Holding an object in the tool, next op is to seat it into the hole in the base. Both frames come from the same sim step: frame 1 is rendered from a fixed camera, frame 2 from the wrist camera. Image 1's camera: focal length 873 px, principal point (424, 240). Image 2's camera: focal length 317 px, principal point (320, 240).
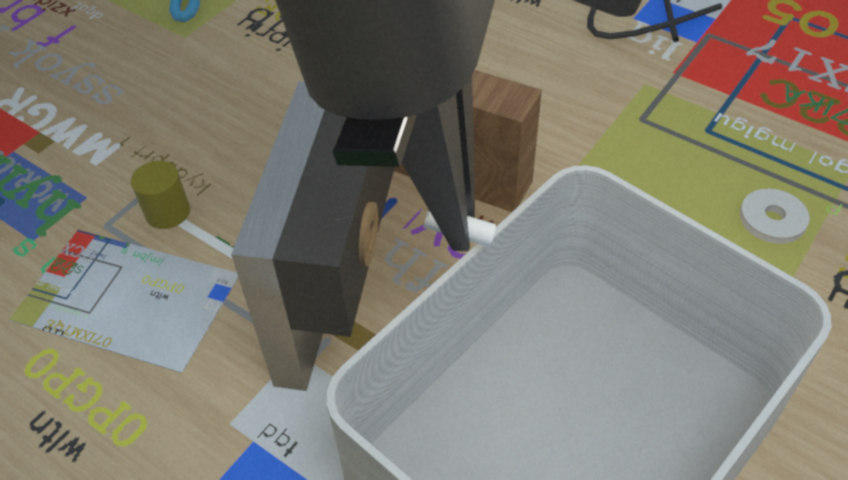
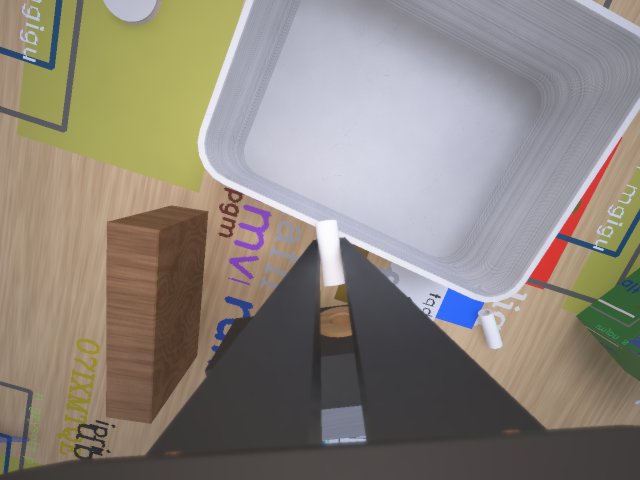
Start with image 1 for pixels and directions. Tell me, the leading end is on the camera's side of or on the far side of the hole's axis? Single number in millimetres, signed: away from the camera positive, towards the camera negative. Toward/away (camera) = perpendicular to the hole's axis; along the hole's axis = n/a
-10.1
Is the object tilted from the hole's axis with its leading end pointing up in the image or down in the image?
Up
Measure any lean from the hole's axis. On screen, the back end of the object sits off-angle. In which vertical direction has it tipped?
Down
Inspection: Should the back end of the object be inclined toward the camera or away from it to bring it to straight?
The back end should be inclined 13° toward the camera.
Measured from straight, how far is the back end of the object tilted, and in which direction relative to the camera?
13°, away from the camera
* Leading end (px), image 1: (427, 216)
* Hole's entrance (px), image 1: (371, 234)
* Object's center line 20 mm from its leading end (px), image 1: (480, 232)
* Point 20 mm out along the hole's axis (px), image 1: (424, 240)
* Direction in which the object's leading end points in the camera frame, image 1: [-0.95, -0.28, -0.10]
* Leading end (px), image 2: (334, 284)
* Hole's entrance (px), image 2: (341, 318)
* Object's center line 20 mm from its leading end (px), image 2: (327, 233)
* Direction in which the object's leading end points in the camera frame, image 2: [0.13, 0.99, -0.06]
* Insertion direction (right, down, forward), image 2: [0.14, 0.96, 0.22]
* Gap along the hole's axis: 21.4 mm
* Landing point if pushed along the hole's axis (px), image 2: (341, 334)
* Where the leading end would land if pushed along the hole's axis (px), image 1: (369, 210)
